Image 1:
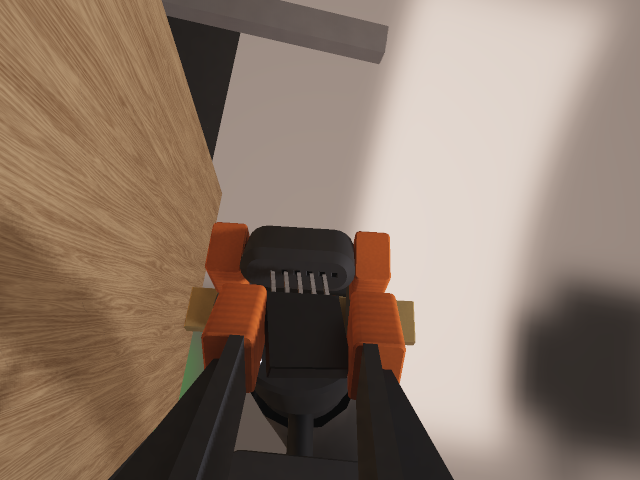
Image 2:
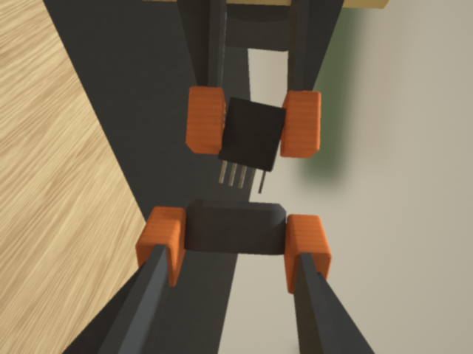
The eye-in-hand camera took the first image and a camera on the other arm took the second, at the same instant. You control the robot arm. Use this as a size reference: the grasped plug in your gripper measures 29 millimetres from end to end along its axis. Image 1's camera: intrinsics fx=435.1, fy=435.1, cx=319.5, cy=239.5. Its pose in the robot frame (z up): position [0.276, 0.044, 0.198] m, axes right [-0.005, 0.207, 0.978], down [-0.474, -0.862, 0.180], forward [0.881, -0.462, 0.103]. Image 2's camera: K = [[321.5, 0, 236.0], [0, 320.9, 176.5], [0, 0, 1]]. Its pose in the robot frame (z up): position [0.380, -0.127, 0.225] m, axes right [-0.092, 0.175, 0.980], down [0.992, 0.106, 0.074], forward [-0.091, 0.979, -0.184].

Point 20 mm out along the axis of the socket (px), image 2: (250, 142)

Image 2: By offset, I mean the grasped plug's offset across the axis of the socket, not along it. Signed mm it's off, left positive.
2.7 mm

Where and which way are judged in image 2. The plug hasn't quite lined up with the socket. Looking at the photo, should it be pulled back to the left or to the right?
It should be pulled back to the right.

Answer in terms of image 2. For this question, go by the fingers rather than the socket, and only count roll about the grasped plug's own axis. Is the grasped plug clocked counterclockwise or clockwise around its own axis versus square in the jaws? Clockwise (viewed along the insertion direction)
Clockwise

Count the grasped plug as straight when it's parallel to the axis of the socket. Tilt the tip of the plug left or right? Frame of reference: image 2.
Right
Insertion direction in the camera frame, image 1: [0.03, -0.47, 0.88]
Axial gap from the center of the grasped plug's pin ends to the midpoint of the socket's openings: 4.7 mm
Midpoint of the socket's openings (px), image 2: (247, 202)
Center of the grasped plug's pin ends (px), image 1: (298, 273)

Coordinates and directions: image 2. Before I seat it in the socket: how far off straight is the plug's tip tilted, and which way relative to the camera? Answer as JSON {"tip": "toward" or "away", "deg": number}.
{"tip": "away", "deg": 16.9}

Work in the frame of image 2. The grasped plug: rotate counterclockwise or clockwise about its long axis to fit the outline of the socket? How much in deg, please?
10.4 degrees counterclockwise

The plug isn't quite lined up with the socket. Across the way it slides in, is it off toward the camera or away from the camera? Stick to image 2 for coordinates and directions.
away

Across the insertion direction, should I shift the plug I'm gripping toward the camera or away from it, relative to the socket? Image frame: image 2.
I should shift it toward the camera.
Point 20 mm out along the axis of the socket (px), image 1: (304, 318)
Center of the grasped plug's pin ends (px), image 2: (239, 187)
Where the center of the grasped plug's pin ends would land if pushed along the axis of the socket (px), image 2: (239, 201)
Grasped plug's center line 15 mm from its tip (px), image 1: (303, 320)
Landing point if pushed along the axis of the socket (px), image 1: (299, 264)
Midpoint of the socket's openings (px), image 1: (309, 273)

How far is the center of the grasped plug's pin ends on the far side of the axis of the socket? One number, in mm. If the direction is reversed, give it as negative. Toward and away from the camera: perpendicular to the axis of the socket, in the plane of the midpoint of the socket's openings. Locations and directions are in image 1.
-2.5
